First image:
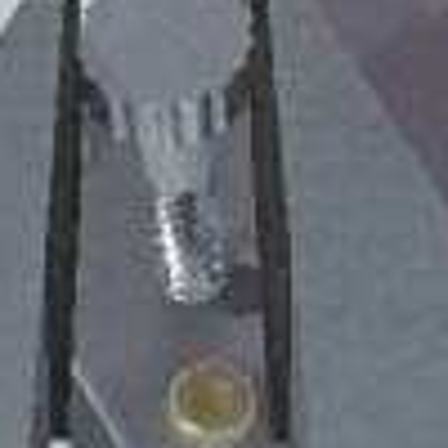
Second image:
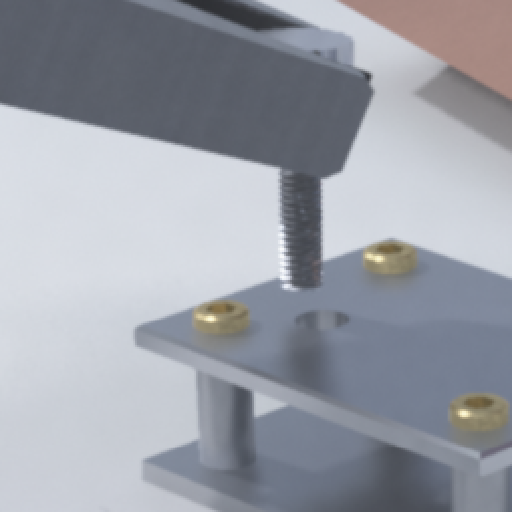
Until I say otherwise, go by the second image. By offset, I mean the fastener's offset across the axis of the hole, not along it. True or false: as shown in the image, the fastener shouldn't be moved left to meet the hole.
True
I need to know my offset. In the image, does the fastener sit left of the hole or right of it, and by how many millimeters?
Left of it, 1.7 mm
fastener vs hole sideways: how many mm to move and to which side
1.7 mm, right
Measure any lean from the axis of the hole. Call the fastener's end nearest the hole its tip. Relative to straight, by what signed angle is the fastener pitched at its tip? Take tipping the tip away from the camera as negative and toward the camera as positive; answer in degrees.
+5°
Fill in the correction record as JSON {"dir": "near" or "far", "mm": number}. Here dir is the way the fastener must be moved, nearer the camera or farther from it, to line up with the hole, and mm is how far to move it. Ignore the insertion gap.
{"dir": "near", "mm": 2.4}
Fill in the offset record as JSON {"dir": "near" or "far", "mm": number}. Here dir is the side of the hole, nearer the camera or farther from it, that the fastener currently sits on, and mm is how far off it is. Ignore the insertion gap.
{"dir": "far", "mm": 2.4}
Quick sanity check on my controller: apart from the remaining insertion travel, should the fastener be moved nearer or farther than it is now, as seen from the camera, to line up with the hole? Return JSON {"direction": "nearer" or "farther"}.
{"direction": "nearer"}
